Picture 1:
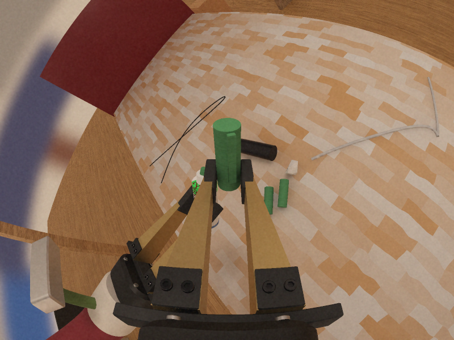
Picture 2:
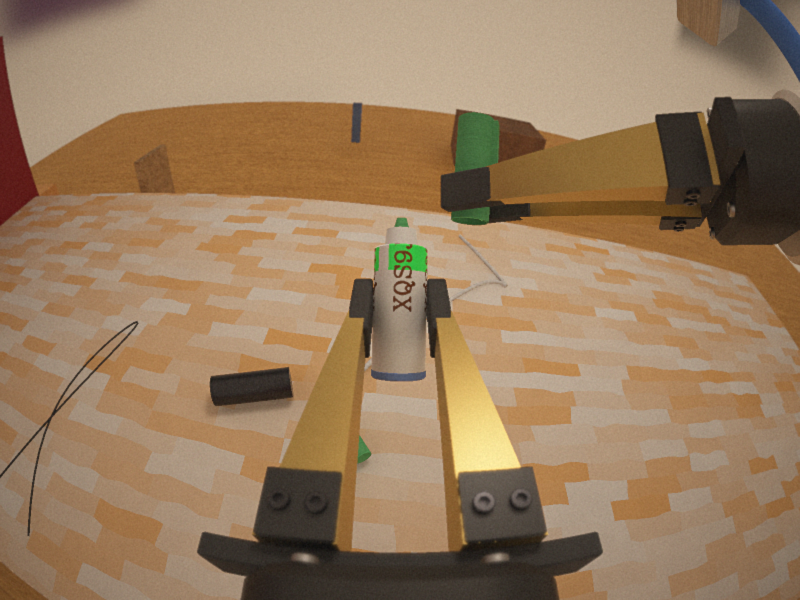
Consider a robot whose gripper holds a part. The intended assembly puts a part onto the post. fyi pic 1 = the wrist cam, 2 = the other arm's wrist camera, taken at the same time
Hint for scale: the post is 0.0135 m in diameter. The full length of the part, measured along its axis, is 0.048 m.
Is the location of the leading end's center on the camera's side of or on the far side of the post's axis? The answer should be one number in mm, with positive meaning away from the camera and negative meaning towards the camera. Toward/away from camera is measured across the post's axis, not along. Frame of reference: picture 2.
8
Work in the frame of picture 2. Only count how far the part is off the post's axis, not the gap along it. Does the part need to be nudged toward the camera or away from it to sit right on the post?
Toward it
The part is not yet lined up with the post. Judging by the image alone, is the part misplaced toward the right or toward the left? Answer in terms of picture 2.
Toward the right
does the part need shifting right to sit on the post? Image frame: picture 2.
no
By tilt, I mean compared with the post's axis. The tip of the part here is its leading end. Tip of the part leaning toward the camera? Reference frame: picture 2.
No
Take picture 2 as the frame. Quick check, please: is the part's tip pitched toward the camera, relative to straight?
No
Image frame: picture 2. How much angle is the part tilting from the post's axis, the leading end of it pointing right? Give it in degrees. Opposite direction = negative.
-5.0
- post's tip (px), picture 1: (203, 168)
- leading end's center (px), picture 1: (229, 183)
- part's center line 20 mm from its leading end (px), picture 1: (228, 161)
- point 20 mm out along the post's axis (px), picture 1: (201, 146)
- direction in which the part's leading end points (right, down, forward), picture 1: [0.03, 0.75, 0.67]
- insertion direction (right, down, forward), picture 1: [0.00, 0.82, 0.58]
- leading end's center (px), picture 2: (469, 221)
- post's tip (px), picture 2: (401, 218)
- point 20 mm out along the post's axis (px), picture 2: (402, 173)
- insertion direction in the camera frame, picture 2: [-0.02, 1.00, -0.06]
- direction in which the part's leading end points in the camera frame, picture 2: [-0.10, 0.99, 0.03]
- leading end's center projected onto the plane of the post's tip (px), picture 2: (469, 224)
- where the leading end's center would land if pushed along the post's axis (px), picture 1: (229, 184)
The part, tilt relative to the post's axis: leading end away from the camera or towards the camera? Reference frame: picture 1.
away
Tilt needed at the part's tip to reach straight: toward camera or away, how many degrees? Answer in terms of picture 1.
Toward, 6.5°
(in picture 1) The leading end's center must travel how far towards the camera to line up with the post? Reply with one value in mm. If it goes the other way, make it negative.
-22
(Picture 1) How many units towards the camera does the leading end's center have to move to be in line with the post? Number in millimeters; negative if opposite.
-22
